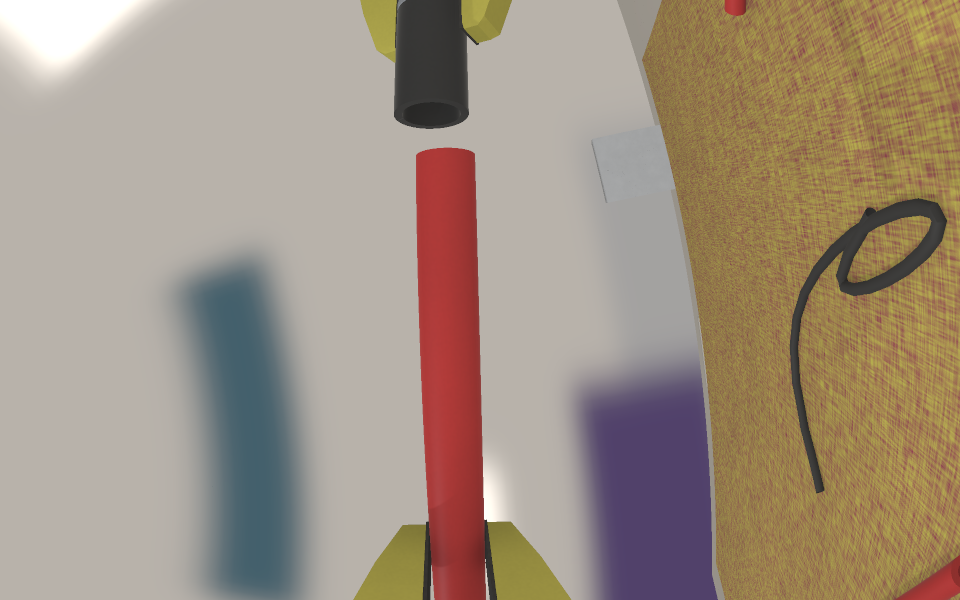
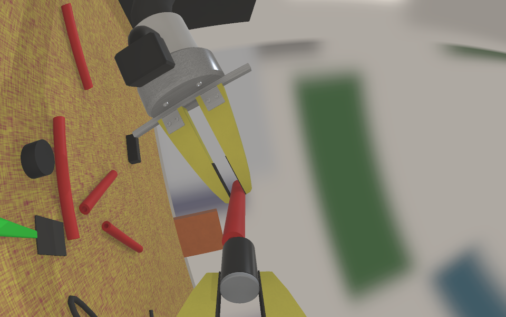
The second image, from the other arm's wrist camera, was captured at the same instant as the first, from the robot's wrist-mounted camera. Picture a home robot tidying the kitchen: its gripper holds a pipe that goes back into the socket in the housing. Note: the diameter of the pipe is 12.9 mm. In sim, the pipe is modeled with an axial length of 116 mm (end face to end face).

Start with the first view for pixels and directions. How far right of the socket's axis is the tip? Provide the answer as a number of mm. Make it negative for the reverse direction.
3.0
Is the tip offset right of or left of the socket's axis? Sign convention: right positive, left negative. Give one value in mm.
3.0
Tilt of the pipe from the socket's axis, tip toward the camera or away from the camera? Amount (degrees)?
4° toward
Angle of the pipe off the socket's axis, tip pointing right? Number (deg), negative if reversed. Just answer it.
0
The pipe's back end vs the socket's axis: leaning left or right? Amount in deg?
0°
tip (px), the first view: [445, 155]
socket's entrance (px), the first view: [431, 114]
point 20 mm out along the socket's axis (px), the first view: [431, 199]
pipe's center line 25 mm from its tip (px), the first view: [447, 269]
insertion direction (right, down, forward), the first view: [-0.03, -1.00, 0.04]
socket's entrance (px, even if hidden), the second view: [238, 250]
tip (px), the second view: [233, 242]
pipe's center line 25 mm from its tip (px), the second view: [235, 223]
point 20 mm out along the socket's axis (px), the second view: [238, 231]
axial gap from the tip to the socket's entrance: 10.2 mm
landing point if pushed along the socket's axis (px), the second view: [233, 252]
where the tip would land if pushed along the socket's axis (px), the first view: [444, 113]
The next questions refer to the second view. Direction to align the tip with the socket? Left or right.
right
